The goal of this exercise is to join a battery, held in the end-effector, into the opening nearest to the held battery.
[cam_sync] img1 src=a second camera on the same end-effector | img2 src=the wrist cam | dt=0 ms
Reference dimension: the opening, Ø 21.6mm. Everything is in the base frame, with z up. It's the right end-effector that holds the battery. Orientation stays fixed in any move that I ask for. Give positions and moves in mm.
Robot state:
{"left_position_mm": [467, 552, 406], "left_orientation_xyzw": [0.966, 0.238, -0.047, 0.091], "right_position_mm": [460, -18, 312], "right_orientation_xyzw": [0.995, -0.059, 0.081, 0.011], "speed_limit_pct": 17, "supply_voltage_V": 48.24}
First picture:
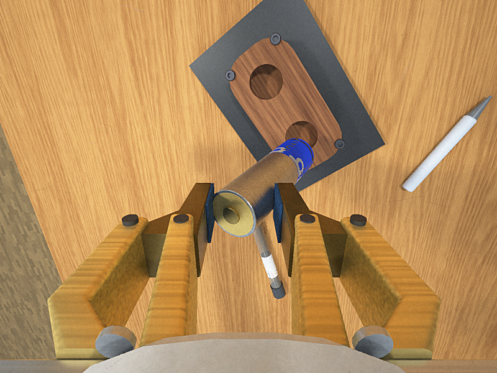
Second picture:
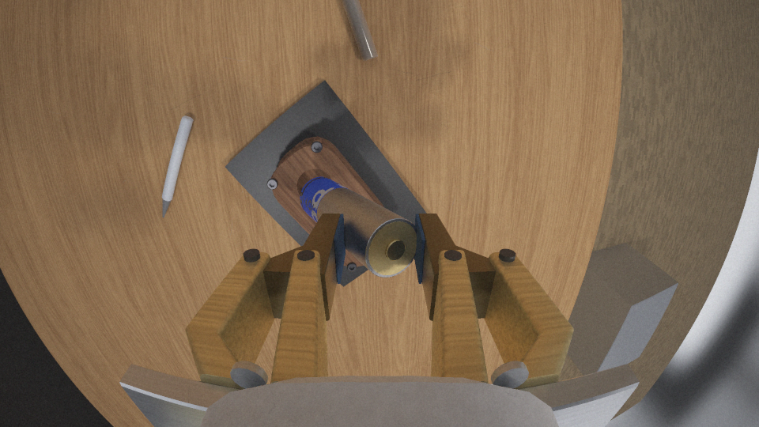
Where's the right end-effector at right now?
[460, -18, 312]
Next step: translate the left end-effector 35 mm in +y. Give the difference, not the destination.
[0, 35, 0]
